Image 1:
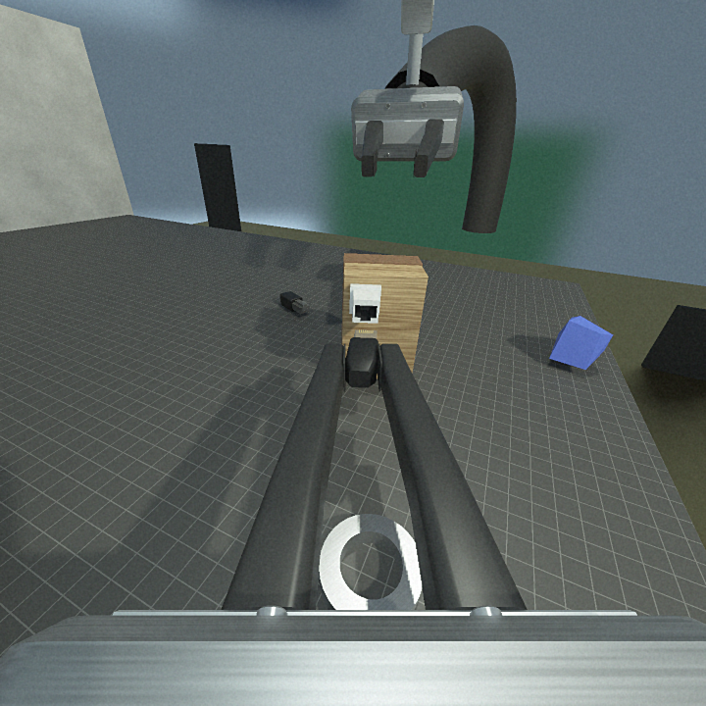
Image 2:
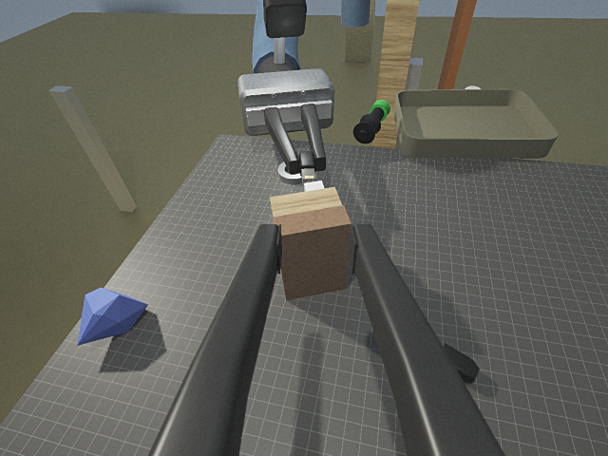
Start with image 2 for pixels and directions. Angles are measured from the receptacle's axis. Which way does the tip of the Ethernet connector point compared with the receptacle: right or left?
Left

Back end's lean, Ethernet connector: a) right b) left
a

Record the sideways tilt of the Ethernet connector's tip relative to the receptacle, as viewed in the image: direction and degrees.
Left, 6°

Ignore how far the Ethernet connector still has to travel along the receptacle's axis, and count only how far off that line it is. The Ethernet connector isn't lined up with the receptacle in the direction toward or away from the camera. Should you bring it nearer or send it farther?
Nearer

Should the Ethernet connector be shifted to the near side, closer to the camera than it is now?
Yes

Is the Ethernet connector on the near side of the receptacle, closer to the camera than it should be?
No
